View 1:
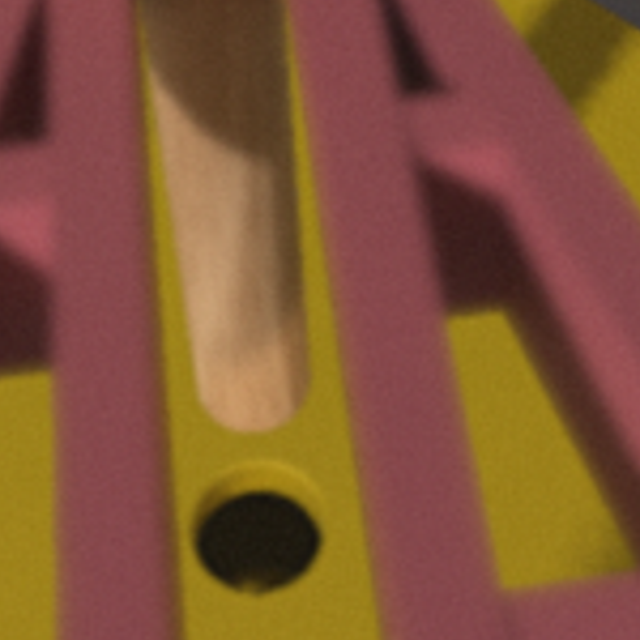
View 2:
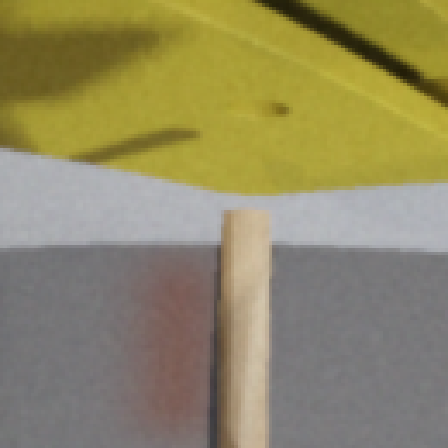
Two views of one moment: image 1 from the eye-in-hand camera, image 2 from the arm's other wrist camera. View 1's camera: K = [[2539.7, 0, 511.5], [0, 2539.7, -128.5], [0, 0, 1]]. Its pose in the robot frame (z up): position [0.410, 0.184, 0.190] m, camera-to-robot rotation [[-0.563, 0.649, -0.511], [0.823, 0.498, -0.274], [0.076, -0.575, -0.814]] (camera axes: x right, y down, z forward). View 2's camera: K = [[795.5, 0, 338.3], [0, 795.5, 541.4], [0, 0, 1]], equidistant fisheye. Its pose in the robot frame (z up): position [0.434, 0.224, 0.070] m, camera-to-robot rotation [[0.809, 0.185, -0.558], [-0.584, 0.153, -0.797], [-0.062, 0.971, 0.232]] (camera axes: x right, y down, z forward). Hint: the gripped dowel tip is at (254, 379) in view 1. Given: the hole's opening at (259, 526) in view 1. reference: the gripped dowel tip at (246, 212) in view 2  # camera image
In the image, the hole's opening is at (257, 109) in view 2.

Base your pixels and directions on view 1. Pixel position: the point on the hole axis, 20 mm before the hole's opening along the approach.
(257, 393)
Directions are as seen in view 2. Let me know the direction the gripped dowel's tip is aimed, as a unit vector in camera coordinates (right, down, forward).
[0.03, -0.97, -0.26]
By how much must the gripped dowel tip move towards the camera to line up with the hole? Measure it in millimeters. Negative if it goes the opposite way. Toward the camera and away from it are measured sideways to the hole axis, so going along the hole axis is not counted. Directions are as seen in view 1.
3.8
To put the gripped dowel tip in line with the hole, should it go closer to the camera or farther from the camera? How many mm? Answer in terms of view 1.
closer, 3.8 mm
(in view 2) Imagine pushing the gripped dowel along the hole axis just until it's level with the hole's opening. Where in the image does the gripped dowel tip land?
(253, 117)
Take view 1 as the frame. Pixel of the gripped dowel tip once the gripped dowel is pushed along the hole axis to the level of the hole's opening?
(255, 467)
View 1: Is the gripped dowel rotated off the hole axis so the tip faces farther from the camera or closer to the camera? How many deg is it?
closer, 1°
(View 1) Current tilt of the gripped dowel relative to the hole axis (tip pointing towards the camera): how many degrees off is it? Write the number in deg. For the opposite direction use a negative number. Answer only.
1
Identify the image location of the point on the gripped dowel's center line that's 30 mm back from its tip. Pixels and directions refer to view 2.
(242, 435)
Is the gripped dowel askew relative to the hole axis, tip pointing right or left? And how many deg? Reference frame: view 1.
right, 2°
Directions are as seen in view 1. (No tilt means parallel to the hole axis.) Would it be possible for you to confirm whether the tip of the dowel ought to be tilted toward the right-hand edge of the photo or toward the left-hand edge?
It ought to be tilted toward the left-hand edge.
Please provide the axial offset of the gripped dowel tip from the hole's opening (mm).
13.4 mm
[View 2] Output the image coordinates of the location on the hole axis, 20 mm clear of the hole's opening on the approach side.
(246, 258)
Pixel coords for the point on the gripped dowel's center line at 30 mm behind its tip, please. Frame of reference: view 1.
(225, 116)
